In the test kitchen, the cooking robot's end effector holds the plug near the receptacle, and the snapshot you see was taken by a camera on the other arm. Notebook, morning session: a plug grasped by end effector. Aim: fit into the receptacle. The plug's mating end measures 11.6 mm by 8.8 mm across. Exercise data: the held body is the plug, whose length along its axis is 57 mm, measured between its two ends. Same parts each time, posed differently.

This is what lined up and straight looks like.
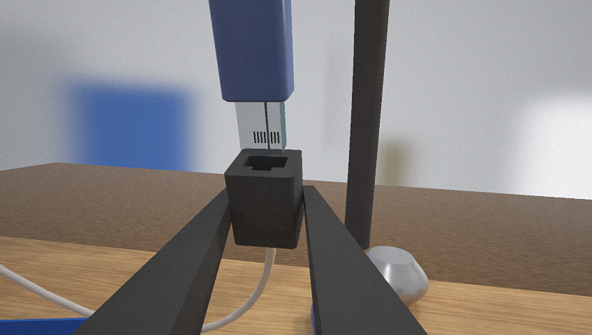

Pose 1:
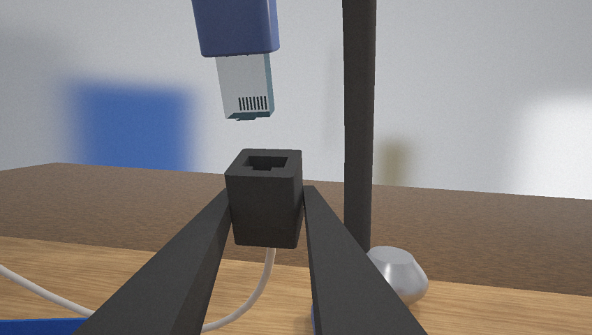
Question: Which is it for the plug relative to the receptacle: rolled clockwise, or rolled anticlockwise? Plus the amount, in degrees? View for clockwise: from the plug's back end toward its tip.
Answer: Anticlockwise, 2°
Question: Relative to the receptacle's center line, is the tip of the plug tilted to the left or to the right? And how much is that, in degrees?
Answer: Right, 2°
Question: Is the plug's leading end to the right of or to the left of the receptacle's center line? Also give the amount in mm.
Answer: Left, 2.8 mm
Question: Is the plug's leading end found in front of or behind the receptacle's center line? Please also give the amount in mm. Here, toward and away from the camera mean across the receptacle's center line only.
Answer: In front, 1.9 mm

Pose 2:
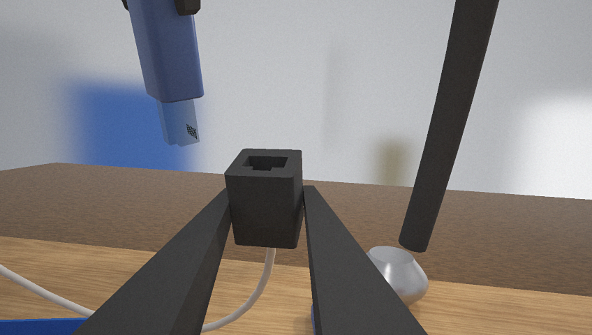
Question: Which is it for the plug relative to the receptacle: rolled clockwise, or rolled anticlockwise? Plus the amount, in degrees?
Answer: Clockwise, 42°
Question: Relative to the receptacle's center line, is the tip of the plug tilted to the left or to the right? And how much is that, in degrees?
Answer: Left, 2°
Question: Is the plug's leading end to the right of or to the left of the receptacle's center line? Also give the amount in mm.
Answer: Left, 23.6 mm
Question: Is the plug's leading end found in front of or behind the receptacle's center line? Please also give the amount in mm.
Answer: Behind, 24.5 mm

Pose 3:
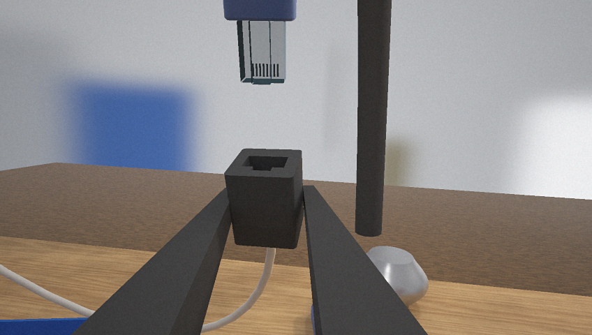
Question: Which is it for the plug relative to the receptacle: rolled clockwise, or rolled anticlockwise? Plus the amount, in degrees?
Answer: Anticlockwise, 6°
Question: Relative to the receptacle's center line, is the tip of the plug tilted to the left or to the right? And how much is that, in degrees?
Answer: Left, 3°
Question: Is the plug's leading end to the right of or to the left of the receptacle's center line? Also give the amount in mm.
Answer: Right, 1.5 mm
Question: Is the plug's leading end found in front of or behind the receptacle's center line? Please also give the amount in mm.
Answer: Behind, 6.3 mm

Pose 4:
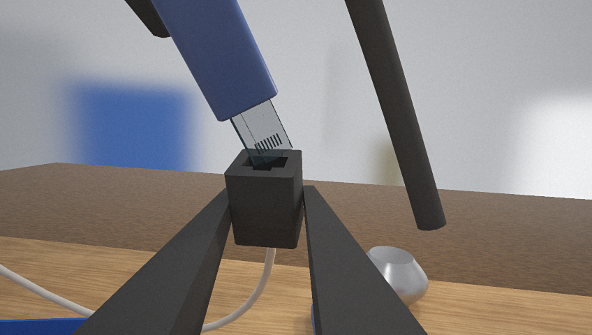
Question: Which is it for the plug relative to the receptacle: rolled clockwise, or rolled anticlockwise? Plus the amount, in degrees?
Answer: Anticlockwise, 20°
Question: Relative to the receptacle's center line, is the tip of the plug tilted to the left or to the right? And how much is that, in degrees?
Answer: Right, 21°
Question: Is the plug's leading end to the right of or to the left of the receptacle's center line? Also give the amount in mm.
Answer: Right, 2.3 mm
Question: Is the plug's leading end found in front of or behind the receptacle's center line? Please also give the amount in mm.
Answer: In front, 0.7 mm

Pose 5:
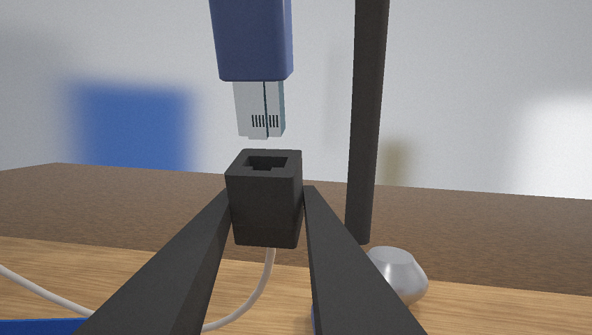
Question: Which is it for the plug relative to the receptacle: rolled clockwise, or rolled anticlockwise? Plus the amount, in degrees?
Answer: 0°
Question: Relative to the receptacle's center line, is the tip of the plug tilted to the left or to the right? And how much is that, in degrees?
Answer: 0°
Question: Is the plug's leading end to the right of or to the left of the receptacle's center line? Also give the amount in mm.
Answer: 0.0 mm
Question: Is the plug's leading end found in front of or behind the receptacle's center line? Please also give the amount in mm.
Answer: 0.0 mm

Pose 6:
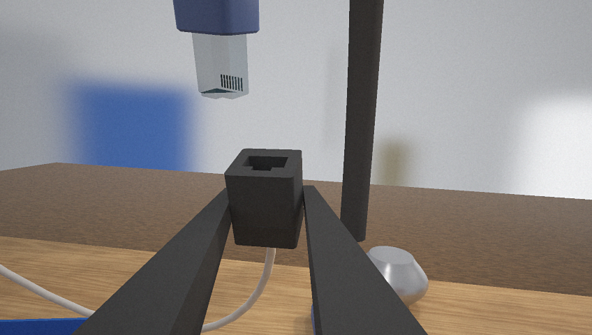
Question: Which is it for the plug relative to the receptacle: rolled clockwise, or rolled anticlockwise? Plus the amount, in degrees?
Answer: Clockwise, 22°
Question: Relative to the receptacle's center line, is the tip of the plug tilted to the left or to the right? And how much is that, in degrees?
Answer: Left, 3°
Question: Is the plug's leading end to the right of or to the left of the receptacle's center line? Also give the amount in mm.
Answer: Left, 9.2 mm
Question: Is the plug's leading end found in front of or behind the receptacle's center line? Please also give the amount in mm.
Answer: Behind, 3.4 mm

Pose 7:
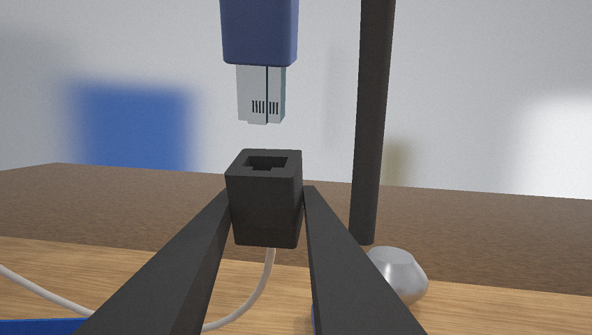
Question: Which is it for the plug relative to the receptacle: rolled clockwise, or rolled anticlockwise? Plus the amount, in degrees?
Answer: Clockwise, 1°
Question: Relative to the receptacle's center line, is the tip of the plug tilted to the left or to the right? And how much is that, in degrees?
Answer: Left, 4°
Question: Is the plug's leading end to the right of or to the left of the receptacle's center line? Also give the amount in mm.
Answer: Right, 0.1 mm
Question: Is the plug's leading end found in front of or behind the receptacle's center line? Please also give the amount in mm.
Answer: Behind, 2.6 mm
